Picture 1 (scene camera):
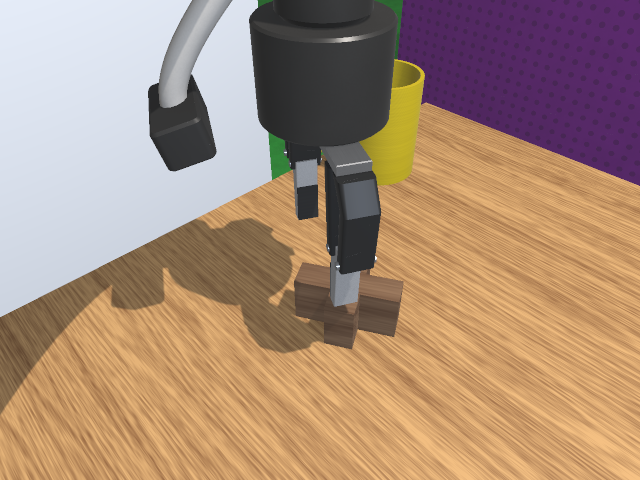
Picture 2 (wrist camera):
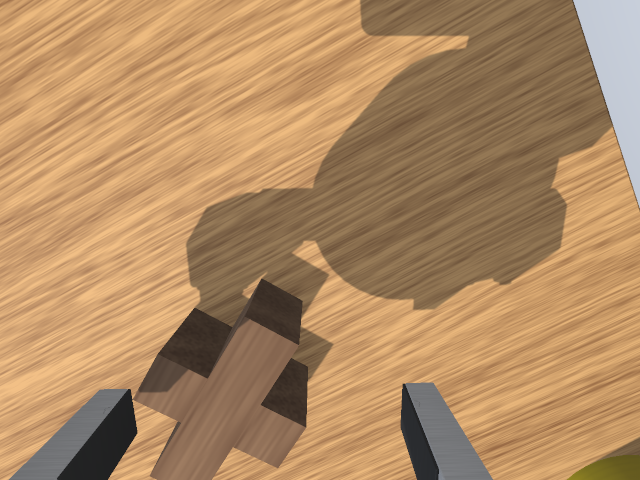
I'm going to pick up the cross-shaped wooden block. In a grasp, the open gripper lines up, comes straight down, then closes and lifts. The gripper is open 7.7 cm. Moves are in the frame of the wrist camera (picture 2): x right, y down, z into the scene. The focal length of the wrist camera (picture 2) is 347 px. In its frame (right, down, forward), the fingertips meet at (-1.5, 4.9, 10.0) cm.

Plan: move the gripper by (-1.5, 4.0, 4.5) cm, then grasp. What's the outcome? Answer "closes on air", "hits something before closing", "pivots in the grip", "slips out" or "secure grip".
slips out
